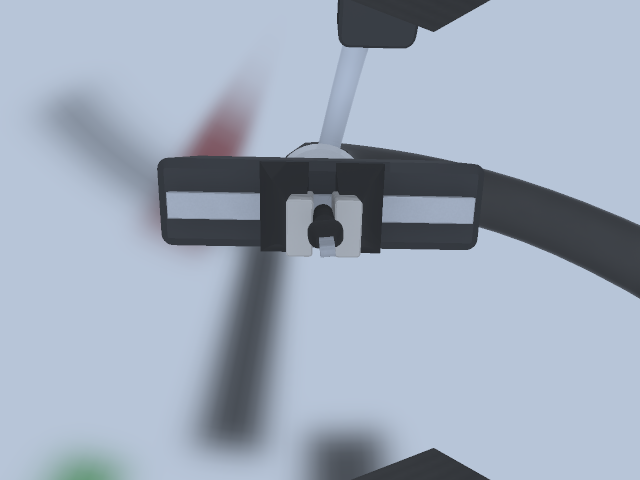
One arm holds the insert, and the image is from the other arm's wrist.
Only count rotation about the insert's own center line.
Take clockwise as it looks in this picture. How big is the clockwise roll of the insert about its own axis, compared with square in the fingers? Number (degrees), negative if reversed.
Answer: -6

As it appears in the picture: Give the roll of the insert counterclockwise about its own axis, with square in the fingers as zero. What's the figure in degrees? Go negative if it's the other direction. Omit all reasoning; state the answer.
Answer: 6
